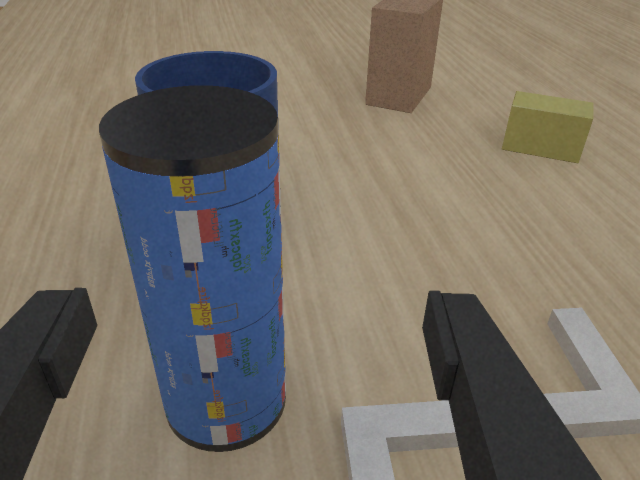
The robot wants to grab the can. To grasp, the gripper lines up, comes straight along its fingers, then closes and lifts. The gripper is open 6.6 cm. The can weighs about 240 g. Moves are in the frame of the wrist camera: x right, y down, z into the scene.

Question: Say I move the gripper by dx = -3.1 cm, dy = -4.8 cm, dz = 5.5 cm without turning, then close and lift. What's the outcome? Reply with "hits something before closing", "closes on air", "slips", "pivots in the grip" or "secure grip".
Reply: secure grip

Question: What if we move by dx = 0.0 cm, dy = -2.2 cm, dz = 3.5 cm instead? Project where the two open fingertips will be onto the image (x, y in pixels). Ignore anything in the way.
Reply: [147, 204] and [399, 207]

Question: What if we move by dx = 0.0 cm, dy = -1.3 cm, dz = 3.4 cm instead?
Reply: [146, 240] and [400, 242]

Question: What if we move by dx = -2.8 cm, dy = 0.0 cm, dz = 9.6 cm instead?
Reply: [121, 275] and [300, 277]

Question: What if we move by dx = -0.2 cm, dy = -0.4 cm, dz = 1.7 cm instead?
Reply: [114, 280] and [403, 282]
